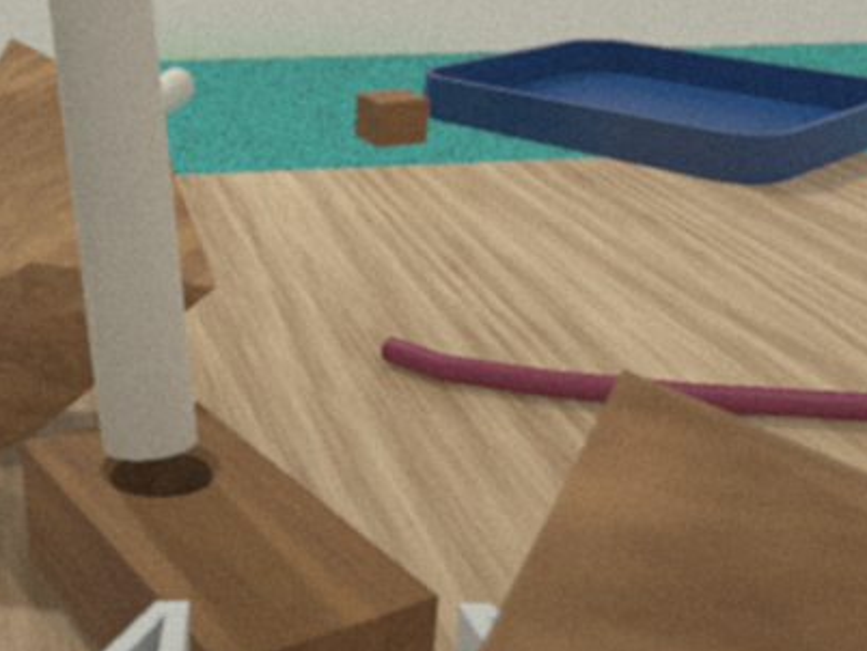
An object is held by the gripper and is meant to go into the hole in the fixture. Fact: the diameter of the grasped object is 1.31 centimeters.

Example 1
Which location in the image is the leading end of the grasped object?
(150, 443)
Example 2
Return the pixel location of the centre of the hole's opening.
(161, 468)
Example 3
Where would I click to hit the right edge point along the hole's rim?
(213, 466)
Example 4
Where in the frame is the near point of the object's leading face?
(150, 459)
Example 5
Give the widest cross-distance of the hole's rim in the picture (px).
104 px
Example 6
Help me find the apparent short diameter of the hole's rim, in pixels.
49 px
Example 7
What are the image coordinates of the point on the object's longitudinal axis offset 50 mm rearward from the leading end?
(109, 75)
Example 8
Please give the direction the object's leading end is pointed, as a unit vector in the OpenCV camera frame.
[0.09, 0.95, 0.29]
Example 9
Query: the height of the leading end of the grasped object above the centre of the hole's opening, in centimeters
0.42 cm
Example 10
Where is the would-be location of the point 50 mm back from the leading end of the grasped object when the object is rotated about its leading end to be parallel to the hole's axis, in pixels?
(141, 81)
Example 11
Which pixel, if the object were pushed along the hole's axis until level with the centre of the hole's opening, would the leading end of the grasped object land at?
(151, 470)
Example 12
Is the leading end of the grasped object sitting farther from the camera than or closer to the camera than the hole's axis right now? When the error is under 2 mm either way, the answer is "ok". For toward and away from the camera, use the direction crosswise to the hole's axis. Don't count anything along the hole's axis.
ok
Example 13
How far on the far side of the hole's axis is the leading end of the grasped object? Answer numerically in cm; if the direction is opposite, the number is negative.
-0.06
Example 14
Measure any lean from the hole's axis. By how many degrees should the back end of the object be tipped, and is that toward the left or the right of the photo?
5°, toward the right.
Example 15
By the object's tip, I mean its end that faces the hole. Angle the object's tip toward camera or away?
away
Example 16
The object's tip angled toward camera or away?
toward
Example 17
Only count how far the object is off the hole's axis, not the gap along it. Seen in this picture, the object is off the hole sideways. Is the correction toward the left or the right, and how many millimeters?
Toward the right, 1.4 mm
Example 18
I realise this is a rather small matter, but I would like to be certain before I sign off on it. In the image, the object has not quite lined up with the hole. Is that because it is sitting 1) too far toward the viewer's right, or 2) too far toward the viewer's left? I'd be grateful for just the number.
2
